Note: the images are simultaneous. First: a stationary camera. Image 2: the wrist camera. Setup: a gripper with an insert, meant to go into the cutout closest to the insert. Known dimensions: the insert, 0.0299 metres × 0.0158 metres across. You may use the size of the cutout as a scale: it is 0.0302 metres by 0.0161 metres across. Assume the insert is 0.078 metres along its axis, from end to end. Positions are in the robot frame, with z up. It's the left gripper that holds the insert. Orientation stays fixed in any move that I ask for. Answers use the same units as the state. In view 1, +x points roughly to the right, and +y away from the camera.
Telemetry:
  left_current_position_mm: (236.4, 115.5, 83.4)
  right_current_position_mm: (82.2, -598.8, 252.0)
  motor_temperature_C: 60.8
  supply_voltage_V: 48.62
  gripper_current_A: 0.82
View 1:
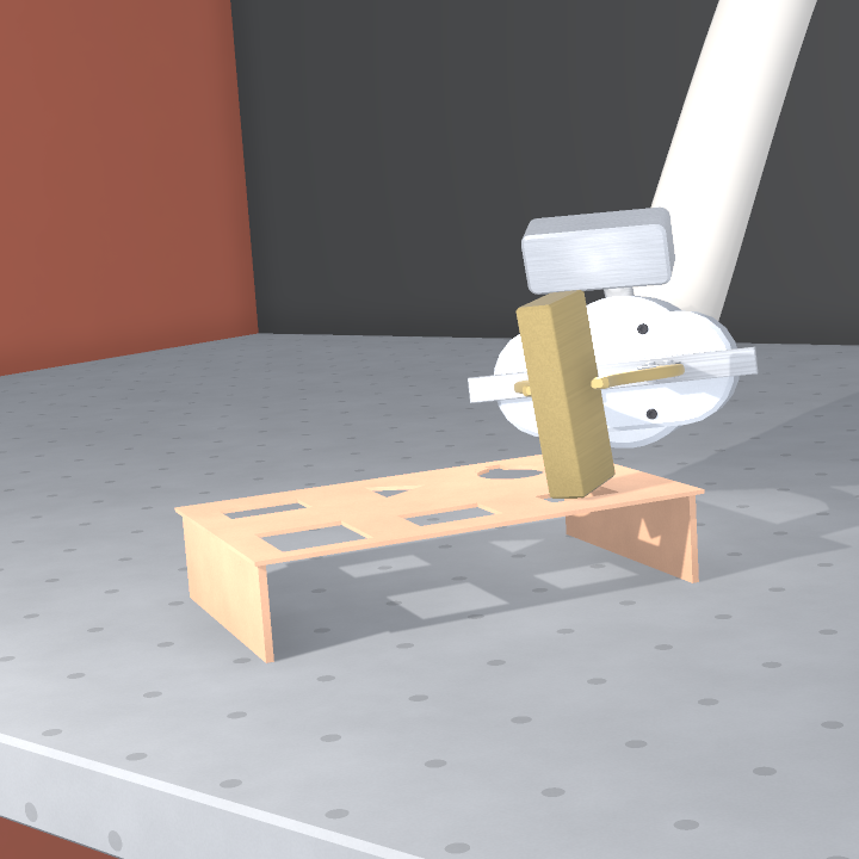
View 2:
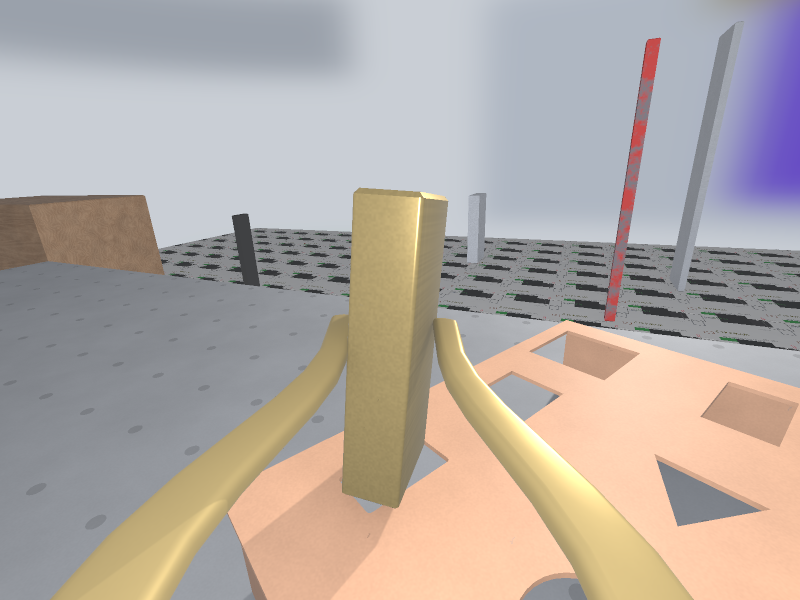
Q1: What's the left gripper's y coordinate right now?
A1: 115.5
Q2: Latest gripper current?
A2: 0.82 A
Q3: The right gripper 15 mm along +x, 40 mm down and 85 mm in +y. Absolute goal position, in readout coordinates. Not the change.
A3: (97.2, -513.8, 212.0)
